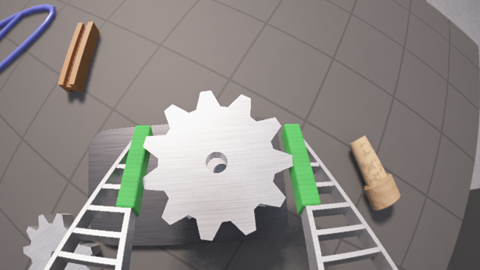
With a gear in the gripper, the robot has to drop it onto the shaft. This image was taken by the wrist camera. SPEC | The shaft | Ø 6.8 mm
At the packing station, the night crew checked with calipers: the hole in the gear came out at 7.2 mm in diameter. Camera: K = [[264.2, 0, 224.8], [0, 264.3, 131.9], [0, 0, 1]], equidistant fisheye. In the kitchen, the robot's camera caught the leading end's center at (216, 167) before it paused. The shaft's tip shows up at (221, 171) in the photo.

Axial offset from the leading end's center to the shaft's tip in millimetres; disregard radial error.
Unclear from nearly end-on: roughly 7 to 19 mm. A side view would settle it.
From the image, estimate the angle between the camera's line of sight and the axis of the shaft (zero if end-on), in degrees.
7.0 degrees
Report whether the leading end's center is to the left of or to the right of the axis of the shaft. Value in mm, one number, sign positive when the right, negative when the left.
-1.9
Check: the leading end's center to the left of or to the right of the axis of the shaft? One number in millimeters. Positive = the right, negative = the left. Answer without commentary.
-1.9
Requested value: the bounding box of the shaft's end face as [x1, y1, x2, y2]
[215, 165, 228, 178]
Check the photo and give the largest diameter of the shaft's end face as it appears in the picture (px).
13 px
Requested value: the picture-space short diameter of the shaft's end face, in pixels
13 px
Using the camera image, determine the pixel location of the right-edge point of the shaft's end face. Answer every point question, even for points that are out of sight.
(228, 171)
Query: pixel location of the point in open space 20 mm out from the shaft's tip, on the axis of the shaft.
(222, 164)
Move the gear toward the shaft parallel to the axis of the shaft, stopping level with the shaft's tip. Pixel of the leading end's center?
(217, 171)
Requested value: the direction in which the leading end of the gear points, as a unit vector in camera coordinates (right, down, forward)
[-0.03, 0.27, 0.96]
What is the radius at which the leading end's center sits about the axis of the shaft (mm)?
1.9 mm
